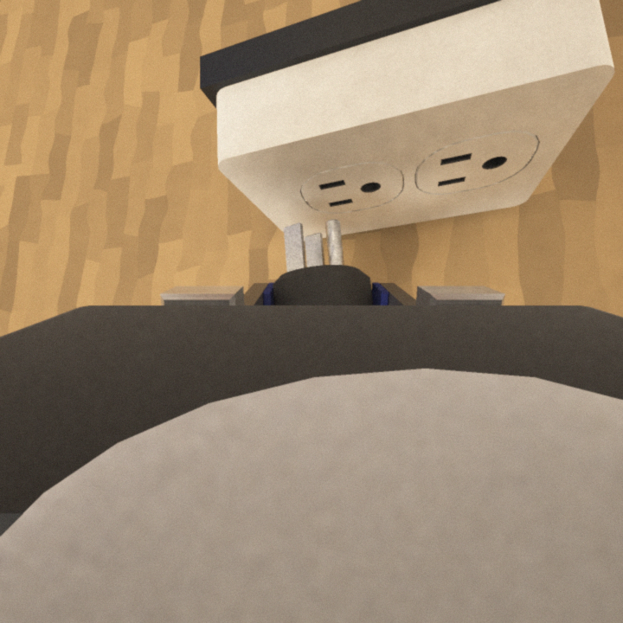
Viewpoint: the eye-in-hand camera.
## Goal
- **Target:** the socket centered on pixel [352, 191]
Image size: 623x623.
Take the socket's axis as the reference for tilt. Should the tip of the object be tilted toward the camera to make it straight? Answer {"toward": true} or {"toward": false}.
{"toward": false}
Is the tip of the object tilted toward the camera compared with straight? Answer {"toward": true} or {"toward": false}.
{"toward": true}
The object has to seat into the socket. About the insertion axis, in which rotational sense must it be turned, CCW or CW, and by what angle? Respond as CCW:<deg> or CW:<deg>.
CW:15
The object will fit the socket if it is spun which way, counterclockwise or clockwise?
clockwise
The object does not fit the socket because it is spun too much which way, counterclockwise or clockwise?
counterclockwise
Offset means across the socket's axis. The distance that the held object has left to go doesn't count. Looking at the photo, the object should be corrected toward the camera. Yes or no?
Yes
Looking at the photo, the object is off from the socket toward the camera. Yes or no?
No
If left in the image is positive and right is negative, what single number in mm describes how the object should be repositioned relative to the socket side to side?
-12 mm
